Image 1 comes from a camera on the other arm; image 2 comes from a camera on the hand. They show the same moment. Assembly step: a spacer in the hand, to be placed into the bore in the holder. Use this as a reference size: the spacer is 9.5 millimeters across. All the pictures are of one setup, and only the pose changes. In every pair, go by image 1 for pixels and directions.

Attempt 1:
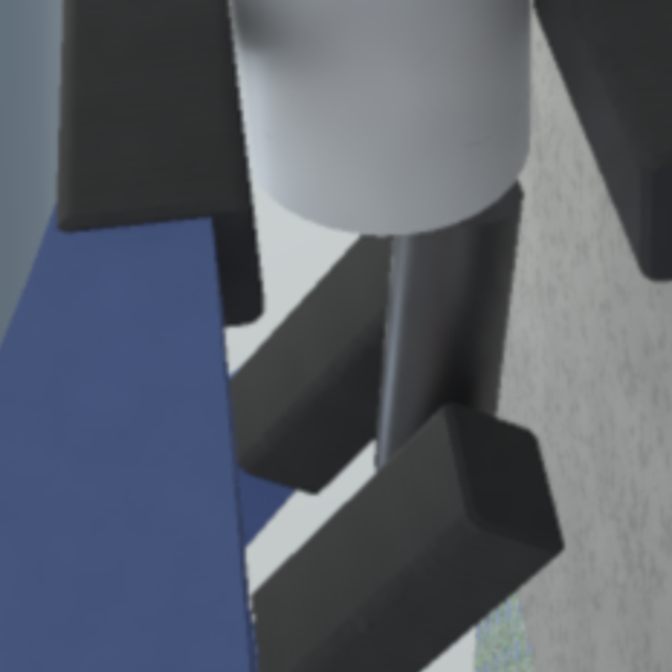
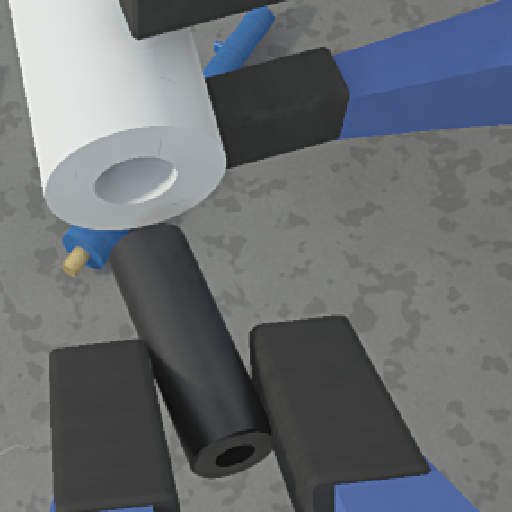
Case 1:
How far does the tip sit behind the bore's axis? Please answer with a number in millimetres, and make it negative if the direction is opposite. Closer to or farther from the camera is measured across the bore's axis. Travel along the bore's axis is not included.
0.6
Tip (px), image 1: [460, 187]
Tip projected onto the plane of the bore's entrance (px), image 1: [459, 126]
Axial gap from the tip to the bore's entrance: 6.2 mm

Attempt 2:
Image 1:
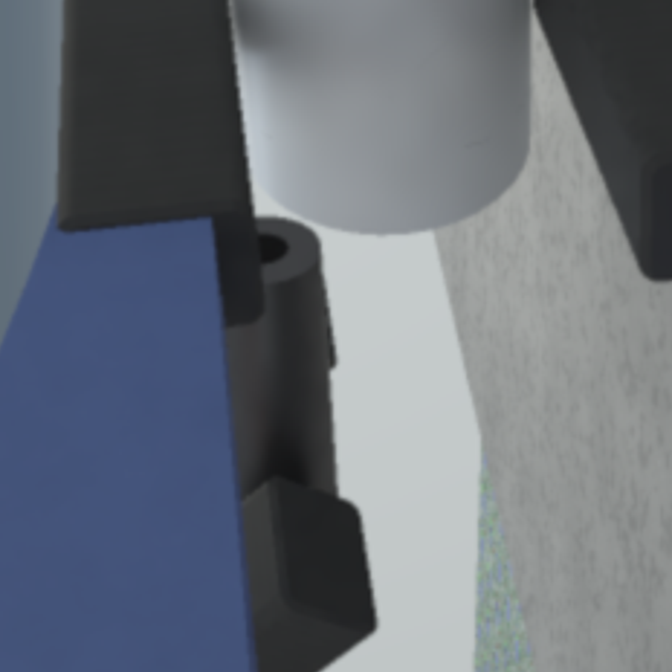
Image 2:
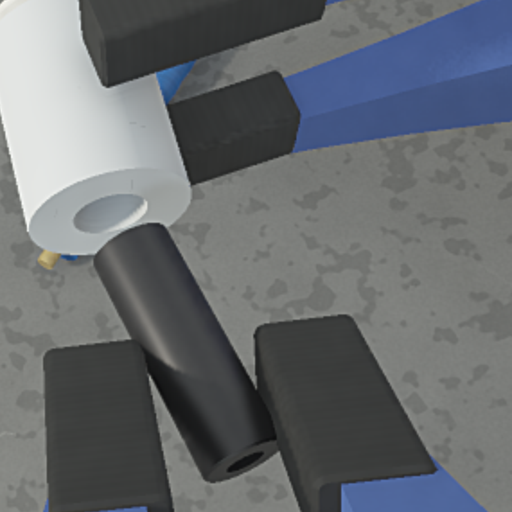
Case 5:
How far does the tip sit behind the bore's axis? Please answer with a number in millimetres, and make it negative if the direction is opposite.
-0.9
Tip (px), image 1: [260, 248]
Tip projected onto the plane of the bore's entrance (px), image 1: [249, 151]
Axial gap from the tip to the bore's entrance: 10.1 mm
